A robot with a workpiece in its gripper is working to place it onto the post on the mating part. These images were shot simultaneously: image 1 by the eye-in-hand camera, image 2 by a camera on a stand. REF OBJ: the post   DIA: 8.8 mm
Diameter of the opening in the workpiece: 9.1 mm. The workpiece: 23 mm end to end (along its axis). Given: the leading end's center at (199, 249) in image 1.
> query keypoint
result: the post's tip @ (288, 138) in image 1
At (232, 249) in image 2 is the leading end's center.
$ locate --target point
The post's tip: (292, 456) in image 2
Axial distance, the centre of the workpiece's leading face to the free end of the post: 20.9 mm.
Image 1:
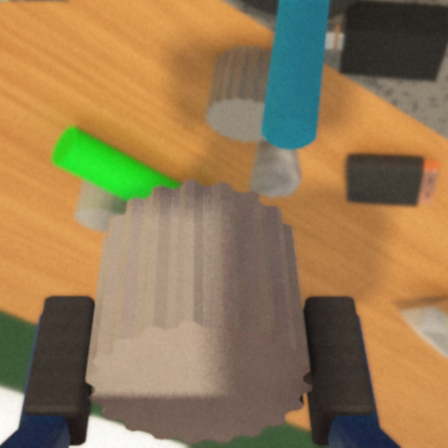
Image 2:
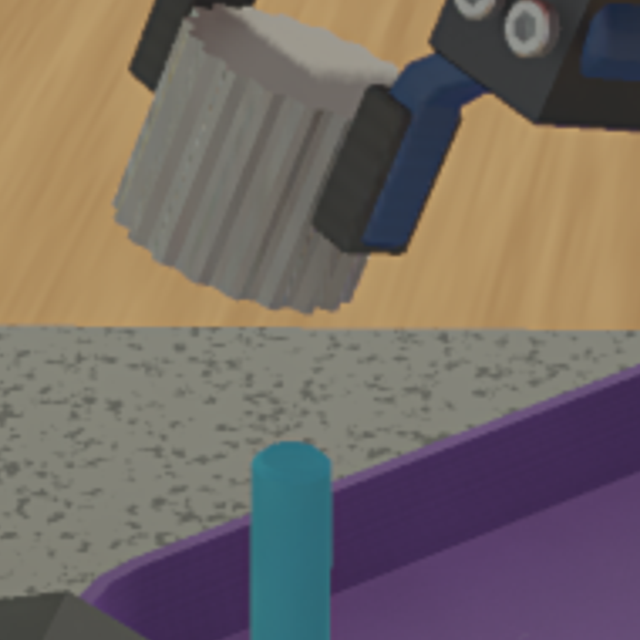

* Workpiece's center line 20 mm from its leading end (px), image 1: (199, 368)
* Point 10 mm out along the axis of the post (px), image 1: (281, 193)
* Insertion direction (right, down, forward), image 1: [0.15, -0.87, 0.47]
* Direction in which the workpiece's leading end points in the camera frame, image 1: [-0.01, -0.68, 0.73]
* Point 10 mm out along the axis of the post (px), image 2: (292, 375)
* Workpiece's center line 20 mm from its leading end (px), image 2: (298, 87)
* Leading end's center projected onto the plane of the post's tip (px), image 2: (231, 417)
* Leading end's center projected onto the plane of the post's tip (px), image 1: (219, 130)
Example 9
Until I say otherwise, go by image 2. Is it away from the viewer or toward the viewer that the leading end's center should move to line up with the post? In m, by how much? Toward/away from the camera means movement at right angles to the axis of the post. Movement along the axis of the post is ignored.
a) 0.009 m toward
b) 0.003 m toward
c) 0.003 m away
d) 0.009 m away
a
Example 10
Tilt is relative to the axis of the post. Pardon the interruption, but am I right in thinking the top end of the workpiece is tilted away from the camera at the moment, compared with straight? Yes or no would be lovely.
Yes
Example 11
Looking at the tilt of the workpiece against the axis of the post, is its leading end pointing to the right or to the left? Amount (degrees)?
Left, 20°
